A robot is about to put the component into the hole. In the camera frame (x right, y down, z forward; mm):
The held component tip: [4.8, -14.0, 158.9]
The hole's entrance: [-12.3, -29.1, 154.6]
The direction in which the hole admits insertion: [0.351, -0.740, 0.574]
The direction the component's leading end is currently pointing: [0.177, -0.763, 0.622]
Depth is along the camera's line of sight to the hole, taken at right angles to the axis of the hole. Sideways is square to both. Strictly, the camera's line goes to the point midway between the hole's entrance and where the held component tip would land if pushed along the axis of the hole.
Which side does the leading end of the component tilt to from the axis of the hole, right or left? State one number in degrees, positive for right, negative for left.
-9
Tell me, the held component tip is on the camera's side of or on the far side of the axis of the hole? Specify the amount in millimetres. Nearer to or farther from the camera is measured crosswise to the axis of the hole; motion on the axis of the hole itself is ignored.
Far side, 4.8 mm
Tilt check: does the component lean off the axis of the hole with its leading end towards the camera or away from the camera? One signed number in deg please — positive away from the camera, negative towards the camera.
5
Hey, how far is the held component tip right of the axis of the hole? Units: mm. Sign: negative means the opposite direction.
22.6
